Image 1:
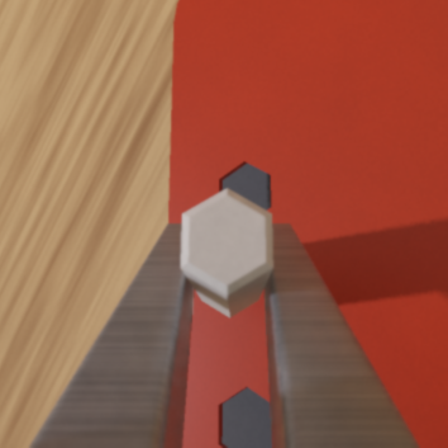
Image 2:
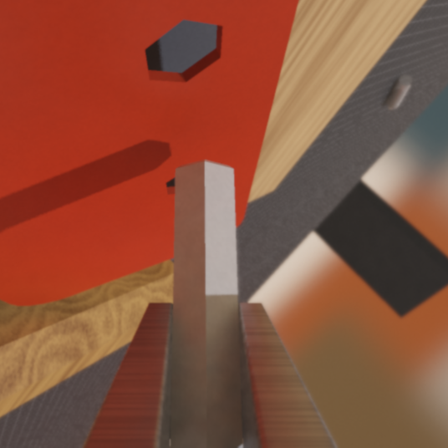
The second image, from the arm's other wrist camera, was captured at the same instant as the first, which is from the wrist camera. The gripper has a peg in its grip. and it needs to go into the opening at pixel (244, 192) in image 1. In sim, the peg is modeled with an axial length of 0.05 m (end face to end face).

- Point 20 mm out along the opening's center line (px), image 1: (202, 171)
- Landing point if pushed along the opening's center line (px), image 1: (243, 285)
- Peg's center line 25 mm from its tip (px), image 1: (229, 266)
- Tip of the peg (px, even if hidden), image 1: (230, 283)
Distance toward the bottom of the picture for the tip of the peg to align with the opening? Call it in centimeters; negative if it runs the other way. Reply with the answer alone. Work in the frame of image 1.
-1.58
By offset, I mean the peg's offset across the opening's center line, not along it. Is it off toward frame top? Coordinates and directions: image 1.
No
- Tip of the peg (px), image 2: (204, 171)
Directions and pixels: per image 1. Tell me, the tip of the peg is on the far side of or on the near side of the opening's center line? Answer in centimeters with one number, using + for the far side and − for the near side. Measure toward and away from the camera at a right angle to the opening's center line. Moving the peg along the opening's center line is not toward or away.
-0.51
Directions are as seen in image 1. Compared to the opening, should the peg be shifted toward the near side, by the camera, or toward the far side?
Toward the far side, 5.1 mm.
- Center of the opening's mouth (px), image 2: (190, 180)
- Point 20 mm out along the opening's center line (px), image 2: (226, 268)
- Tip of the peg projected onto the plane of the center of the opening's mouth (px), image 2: (190, 139)
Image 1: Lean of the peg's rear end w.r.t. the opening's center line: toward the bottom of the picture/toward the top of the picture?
Up
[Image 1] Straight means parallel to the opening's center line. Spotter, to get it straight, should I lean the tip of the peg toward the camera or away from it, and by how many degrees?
Toward the camera, 19°
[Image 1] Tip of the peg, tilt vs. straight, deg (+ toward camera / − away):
-19°
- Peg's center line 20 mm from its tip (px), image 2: (205, 289)
